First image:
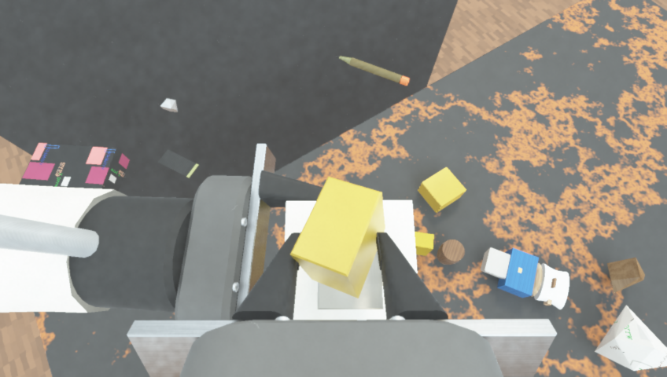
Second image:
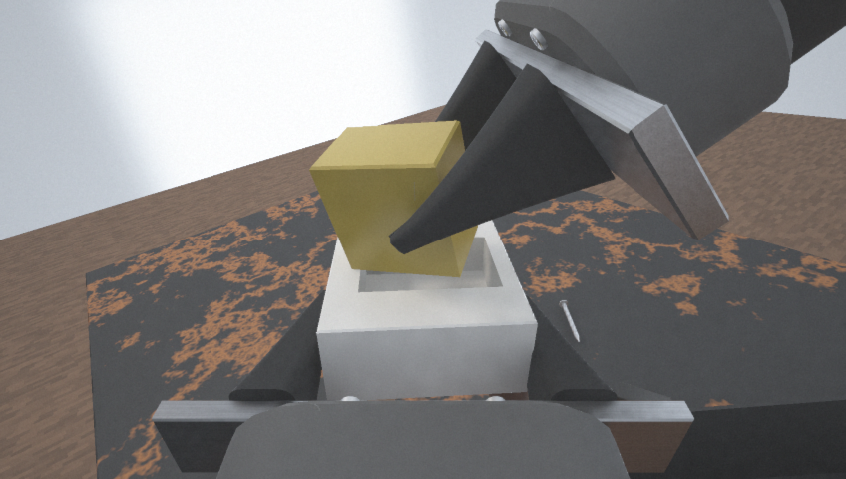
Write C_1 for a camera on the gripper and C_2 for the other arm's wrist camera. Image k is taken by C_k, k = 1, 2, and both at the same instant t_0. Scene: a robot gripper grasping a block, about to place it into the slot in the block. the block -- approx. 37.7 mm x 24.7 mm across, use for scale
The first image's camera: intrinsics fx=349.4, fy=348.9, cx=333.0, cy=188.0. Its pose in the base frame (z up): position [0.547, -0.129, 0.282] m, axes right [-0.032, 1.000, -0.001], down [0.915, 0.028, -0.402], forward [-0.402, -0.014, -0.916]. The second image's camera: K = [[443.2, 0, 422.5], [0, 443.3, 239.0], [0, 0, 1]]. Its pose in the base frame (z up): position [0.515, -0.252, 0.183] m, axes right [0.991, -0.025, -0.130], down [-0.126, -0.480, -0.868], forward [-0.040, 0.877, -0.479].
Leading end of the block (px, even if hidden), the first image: (349, 253)
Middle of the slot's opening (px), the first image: (349, 262)
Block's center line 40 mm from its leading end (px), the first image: (336, 222)
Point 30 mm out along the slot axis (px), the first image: (351, 256)
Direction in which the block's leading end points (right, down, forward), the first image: [0.17, 0.48, 0.86]
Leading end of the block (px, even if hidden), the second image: (416, 249)
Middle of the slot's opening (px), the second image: (427, 262)
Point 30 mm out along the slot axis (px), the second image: (427, 180)
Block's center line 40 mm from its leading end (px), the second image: (385, 144)
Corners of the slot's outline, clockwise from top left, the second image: (363, 241), (484, 236), (503, 286), (358, 292)
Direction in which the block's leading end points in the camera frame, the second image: [0.21, 0.76, 0.62]
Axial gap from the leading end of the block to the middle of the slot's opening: 5 mm
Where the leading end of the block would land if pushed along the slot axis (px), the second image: (416, 262)
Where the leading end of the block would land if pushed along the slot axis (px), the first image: (349, 254)
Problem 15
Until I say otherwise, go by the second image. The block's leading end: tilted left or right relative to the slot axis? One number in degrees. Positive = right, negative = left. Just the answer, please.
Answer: 12
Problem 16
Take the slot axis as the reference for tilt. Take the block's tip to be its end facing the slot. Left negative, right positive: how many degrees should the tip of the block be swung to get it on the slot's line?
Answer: -12°
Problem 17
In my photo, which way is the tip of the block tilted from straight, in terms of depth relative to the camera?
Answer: Away from the camera
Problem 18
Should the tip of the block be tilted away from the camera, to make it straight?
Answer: No
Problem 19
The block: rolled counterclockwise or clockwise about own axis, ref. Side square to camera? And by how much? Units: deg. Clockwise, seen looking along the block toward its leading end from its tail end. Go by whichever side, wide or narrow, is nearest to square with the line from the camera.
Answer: Clockwise, 29°
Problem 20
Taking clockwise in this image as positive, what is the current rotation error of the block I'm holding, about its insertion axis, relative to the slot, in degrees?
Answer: +23°
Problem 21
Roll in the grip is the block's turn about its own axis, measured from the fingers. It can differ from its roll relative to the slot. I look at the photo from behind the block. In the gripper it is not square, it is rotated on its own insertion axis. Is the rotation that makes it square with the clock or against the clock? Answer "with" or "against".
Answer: against
